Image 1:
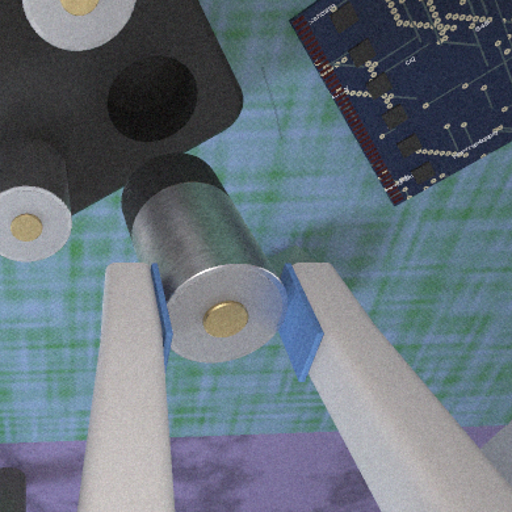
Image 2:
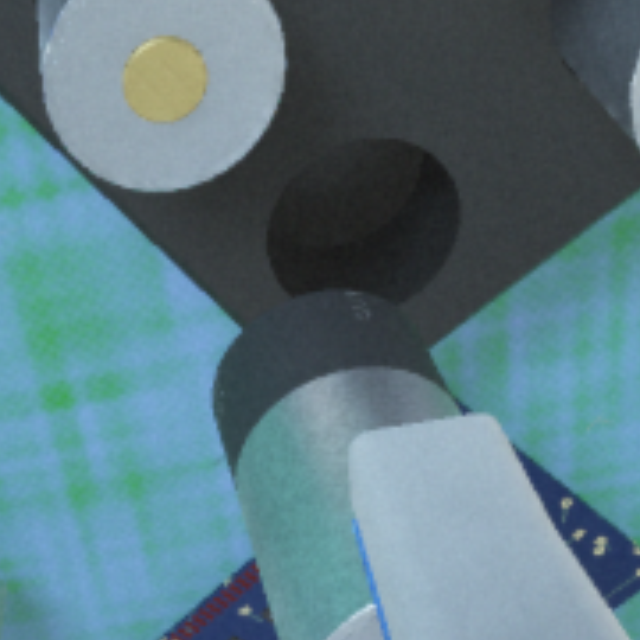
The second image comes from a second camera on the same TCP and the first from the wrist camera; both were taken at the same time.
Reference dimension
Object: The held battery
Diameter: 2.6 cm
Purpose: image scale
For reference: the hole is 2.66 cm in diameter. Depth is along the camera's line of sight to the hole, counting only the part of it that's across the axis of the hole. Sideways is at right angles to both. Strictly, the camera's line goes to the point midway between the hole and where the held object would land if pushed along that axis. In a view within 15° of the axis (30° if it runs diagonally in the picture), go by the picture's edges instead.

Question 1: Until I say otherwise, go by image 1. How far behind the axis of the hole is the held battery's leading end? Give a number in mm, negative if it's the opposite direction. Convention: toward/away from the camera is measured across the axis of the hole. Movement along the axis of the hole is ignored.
11
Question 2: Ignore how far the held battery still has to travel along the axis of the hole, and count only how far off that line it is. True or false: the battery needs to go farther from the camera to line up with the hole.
False
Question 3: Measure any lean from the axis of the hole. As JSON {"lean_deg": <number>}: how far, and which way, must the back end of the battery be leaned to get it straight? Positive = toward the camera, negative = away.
{"lean_deg": -2}
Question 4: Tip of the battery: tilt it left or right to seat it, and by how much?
Right by 3°
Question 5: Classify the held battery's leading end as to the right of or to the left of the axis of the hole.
left
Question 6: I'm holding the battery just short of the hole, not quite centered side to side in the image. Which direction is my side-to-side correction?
Rightward.
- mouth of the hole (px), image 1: (152, 100)
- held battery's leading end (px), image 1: (169, 197)
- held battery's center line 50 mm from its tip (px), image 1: (224, 317)
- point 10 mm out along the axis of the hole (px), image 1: (158, 115)
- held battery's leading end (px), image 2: (317, 383)
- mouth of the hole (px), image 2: (363, 231)
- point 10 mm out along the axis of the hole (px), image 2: (378, 266)
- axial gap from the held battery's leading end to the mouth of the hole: 34 mm
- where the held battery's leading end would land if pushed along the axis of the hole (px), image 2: (275, 252)
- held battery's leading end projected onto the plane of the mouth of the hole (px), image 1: (149, 138)
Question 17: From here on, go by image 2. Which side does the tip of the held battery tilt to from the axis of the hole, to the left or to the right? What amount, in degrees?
left, 2°
